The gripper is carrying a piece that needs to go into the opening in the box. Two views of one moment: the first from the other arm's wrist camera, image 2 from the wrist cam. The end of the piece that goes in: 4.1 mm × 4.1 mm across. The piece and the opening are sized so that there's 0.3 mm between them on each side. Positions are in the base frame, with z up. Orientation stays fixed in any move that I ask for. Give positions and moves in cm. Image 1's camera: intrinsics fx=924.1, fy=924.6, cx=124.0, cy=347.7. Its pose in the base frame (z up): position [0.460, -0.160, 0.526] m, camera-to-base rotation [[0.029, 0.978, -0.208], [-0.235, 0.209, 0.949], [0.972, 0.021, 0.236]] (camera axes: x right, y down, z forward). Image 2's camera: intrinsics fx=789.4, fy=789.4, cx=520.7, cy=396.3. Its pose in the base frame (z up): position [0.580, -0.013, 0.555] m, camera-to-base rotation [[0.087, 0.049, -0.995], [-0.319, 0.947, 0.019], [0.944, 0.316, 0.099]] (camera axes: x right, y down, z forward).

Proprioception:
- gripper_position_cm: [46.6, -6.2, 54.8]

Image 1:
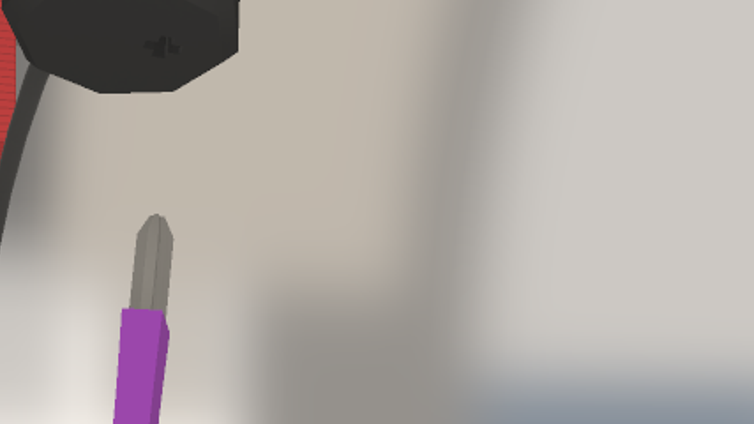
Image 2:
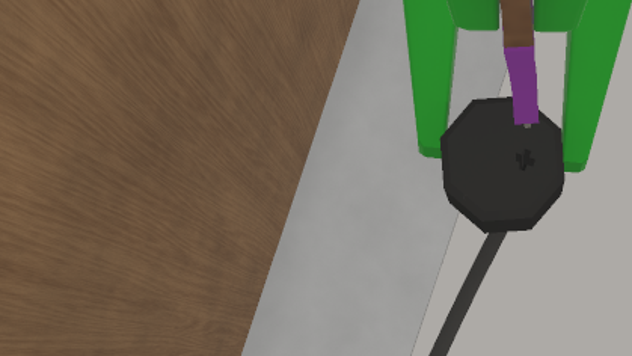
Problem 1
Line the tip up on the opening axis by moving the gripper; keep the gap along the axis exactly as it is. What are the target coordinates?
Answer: [46.6, -6.1, 54.8]
